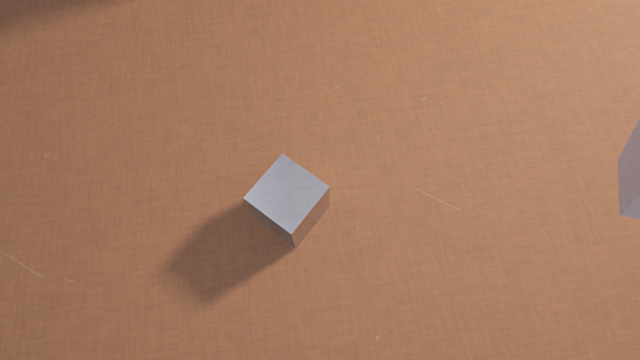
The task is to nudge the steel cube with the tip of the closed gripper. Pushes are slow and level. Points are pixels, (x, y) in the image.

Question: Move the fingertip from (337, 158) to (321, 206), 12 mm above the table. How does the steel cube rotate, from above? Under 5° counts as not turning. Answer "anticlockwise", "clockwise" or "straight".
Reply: clockwise
